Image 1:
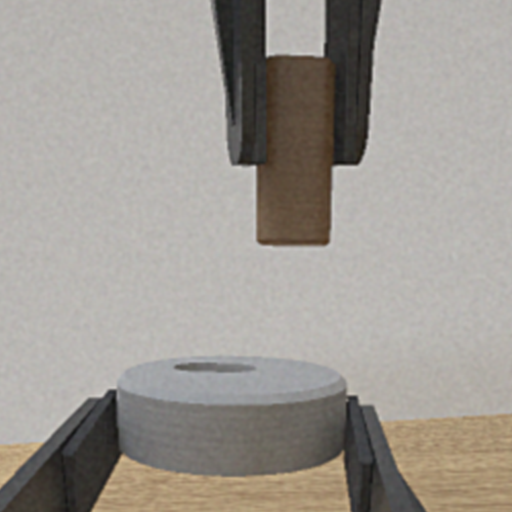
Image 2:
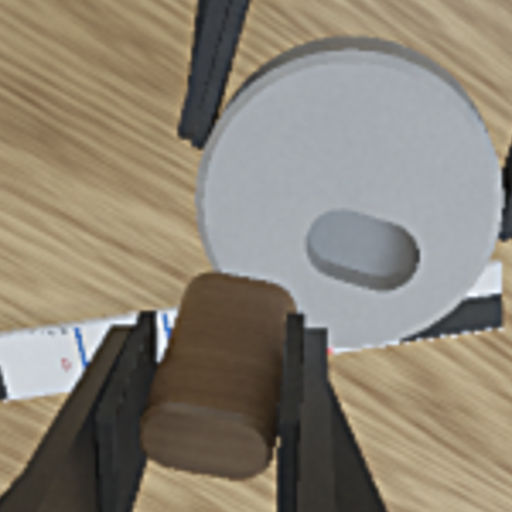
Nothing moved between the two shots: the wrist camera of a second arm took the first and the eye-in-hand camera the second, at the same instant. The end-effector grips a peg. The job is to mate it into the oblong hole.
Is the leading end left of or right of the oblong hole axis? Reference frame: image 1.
Right

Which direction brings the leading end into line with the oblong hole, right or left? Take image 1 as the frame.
Left

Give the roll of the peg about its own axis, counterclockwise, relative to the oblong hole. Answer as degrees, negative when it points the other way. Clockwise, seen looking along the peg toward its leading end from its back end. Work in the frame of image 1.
7

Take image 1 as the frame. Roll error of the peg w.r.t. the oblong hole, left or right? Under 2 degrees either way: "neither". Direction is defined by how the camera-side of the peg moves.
Right

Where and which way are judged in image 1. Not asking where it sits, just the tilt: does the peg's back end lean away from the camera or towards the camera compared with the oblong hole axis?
Away

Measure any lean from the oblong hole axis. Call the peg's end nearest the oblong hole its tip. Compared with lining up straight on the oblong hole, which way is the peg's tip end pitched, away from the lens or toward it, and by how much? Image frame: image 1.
Toward the lens, 6°

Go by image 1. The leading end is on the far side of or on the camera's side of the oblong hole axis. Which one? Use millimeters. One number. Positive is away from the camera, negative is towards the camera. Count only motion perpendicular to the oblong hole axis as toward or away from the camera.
3.7

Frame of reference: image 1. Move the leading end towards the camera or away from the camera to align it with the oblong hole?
Towards

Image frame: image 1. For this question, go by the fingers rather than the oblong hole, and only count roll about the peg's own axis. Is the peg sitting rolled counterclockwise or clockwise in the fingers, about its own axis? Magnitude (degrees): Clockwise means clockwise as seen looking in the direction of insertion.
9 degrees clockwise
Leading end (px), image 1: [293, 245]
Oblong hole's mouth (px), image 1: [215, 367]
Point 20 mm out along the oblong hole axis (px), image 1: [215, 278]
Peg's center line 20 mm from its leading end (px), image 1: [295, 151]
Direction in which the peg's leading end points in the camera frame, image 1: [-0.01, 0.98, 0.18]
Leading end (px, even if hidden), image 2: [240, 304]
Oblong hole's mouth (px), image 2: [362, 251]
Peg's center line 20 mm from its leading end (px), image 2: [223, 371]
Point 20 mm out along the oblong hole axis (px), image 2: [361, 292]
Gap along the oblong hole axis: 27.4 mm
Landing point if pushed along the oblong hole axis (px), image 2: [255, 246]
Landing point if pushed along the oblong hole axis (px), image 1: [290, 365]

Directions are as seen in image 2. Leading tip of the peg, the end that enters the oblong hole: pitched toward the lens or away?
Toward the lens
